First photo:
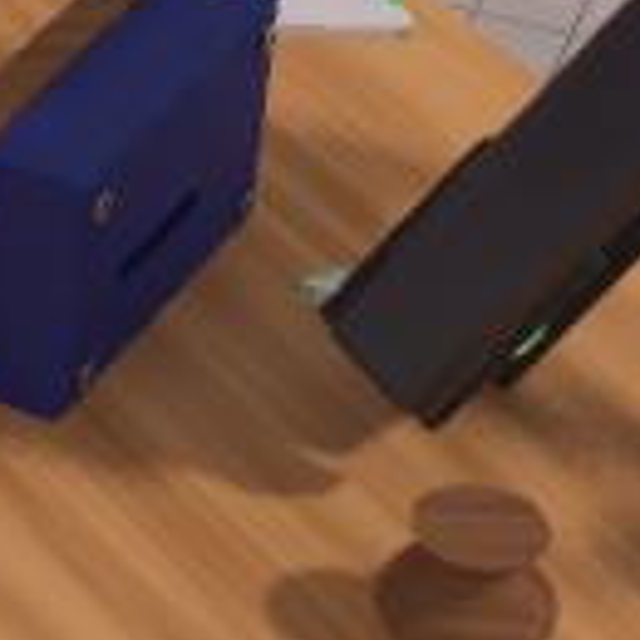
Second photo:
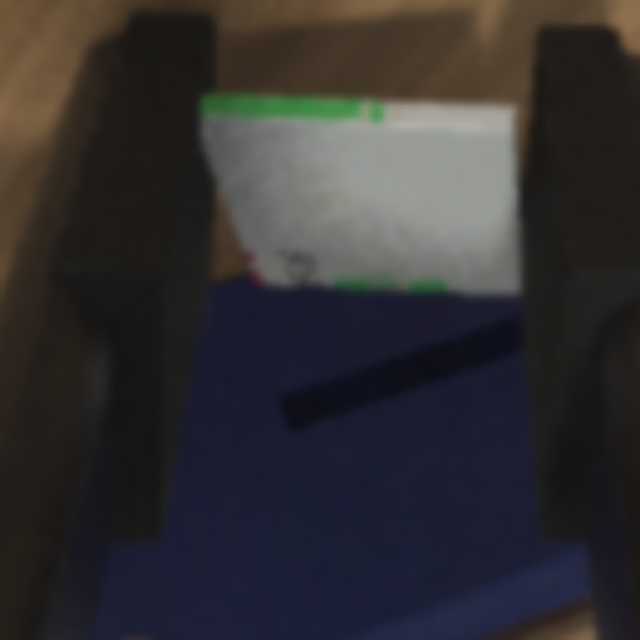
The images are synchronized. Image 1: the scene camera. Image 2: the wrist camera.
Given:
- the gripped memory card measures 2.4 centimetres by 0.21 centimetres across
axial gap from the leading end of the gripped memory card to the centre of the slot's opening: 24 mm
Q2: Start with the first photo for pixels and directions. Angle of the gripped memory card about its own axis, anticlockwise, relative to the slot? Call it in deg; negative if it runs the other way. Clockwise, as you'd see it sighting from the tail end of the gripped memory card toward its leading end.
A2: -25
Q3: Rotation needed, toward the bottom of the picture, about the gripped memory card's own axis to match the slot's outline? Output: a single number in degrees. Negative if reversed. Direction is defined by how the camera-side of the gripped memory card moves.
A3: 25
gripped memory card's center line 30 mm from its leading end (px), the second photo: [356, 123]
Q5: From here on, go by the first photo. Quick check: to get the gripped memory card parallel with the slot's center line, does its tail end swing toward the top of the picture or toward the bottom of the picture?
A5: down
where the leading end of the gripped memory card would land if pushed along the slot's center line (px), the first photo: [165, 227]
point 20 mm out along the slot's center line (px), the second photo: [416, 286]
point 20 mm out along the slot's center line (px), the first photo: [284, 281]
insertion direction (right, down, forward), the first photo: [-0.90, -0.36, 0.25]
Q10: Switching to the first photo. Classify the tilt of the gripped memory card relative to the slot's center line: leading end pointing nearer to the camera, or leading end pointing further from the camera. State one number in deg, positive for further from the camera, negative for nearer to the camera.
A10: -6
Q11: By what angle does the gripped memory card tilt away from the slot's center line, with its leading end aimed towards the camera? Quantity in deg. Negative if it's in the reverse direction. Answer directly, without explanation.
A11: 6
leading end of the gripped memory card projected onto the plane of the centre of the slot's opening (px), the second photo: [383, 381]
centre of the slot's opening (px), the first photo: [158, 236]
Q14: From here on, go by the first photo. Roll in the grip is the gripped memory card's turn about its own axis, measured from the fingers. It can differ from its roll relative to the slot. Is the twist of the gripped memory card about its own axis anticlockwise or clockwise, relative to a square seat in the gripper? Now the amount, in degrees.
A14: clockwise, 5 deg
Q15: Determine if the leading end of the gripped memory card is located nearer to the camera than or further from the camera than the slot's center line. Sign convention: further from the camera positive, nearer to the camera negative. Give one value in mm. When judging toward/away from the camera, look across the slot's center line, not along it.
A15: 2
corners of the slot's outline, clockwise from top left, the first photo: [198, 184], [195, 206], [116, 289], [119, 266]
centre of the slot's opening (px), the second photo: [408, 371]
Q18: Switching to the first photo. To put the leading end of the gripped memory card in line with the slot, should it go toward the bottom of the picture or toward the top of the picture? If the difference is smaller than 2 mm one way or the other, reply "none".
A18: none
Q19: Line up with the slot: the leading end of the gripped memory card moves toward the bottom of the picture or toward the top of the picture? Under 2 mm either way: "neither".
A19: neither
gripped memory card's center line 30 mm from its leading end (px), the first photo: [517, 336]
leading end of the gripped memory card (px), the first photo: [316, 280]
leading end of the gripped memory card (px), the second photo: [391, 278]
